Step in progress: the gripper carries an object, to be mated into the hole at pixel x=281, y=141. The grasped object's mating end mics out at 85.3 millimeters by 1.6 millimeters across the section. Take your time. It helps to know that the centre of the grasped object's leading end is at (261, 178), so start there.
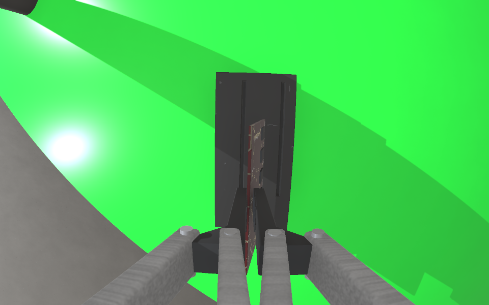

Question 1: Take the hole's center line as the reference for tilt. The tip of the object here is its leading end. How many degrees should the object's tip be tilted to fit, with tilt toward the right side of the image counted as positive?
-8°

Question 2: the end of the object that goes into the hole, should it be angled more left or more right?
left

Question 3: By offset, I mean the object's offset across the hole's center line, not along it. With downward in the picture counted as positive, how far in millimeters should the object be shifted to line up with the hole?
-26.3 mm

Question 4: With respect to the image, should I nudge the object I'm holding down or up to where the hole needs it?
up

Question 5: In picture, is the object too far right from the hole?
No

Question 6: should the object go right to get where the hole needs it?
yes
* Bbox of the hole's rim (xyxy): [276, 84, 284, 194]
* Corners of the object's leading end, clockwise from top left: (262, 122), (265, 122), (260, 227), (258, 227)
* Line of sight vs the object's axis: 18 degrees
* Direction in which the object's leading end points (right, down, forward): [0.20, -0.18, 0.96]

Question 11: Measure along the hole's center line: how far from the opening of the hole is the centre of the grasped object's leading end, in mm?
Unclear when looking along the axis: probably 0 to 15 mm. A look from the side would settle it.
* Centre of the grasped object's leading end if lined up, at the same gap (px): (282, 142)
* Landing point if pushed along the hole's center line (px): (261, 175)
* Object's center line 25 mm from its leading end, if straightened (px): (262, 189)
